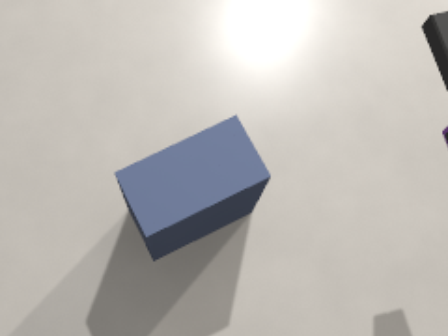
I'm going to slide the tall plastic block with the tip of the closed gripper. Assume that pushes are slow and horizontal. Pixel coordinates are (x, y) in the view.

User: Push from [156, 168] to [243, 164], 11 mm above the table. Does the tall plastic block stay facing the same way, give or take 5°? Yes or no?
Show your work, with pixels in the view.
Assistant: In the view, it goes mostly right.
The center of mass is at [191, 195]. Projected to the push's height, it's at [190, 206].
The push's line passes above the center of mass.
Pushing right, above the center of mass, turns it clockwise.
Answer: No
